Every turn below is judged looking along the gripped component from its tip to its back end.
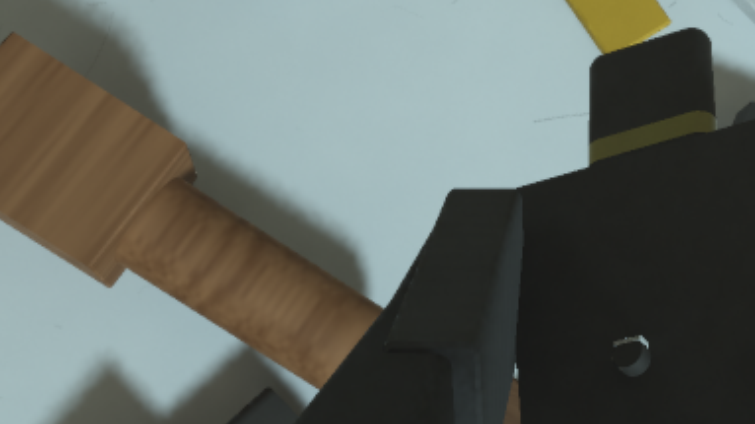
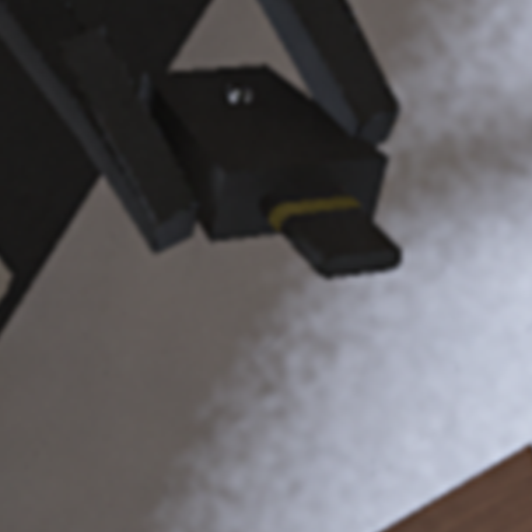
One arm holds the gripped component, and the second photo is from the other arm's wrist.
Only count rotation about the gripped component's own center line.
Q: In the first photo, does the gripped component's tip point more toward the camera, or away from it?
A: Away
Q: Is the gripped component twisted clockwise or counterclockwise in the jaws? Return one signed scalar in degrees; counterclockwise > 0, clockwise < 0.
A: -25
